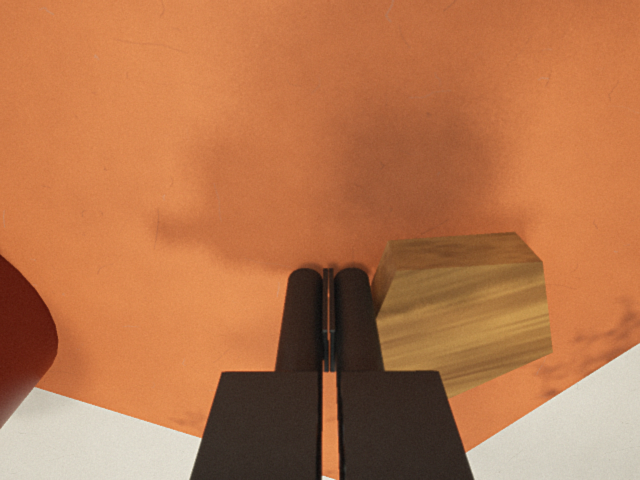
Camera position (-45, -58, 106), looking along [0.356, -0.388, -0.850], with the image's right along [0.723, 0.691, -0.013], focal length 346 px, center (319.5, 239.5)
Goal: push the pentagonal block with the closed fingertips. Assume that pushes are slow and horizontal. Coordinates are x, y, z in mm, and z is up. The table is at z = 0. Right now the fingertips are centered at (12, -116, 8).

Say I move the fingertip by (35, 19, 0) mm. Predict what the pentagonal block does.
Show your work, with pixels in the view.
The push goes from (328, 287) to (428, 310).
In the view, it goes mostly right.
The center of mass is at (449, 317).
The push's line passes through the center of mass.
Pushing right, through the center of mass, slides it with almost no turn.
Answer: It slides along with almost no turn.
